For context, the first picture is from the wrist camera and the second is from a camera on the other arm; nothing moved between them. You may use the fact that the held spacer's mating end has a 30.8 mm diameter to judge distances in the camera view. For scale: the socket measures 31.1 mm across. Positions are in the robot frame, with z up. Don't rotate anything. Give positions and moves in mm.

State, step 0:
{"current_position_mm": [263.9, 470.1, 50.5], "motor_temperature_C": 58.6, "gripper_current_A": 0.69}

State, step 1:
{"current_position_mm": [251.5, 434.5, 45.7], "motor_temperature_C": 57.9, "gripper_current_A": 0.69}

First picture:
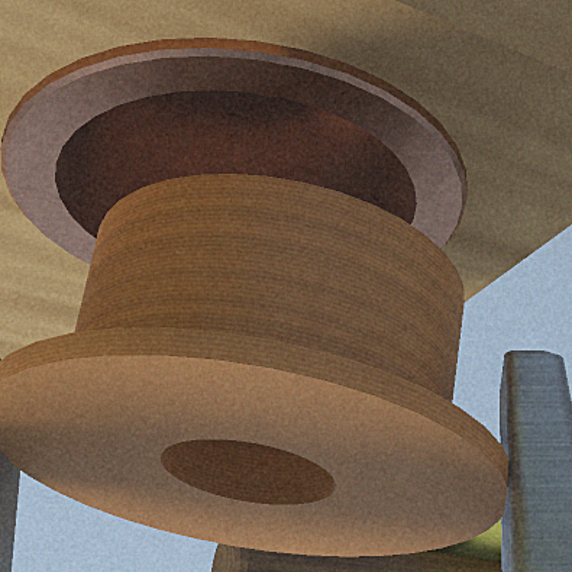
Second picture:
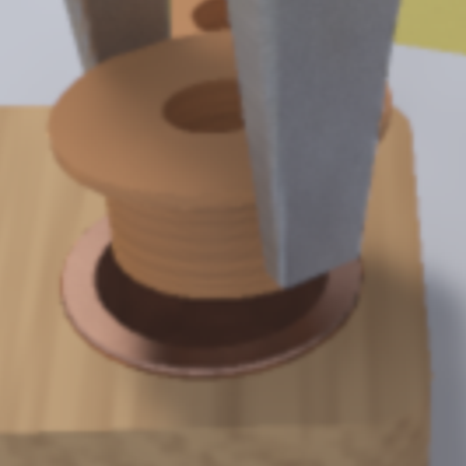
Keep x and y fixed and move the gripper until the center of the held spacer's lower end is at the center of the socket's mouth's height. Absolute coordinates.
[251.5, 434.5, 37.1]
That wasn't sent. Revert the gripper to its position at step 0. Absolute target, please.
[263.9, 470.1, 50.5]
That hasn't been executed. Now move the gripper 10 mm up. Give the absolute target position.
[251.5, 434.5, 55.7]
